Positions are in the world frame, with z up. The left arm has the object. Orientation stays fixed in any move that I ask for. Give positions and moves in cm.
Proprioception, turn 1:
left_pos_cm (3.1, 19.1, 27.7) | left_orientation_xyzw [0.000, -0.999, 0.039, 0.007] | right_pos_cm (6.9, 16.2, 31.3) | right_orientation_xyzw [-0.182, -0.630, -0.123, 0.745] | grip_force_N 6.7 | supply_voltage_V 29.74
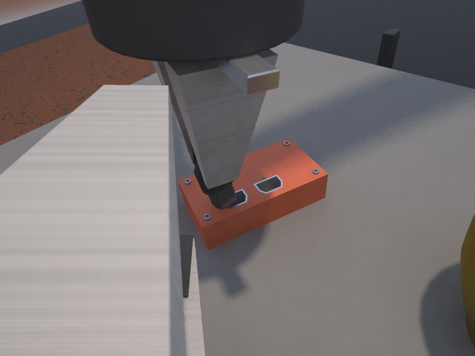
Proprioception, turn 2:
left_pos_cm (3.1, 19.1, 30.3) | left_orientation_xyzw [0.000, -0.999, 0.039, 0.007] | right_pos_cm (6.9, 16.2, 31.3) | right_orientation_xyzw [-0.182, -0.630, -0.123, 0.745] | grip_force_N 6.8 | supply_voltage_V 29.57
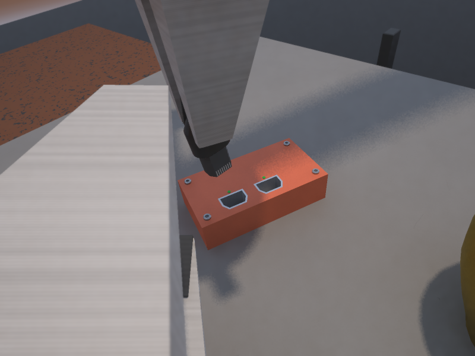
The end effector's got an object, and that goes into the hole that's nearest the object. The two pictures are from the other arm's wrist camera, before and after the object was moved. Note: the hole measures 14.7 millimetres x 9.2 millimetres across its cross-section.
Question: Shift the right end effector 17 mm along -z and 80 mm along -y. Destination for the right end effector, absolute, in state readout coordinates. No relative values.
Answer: (6.9, 8.2, 29.6)
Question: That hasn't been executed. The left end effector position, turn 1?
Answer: (3.1, 19.1, 27.7)
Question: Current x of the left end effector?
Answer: 3.1
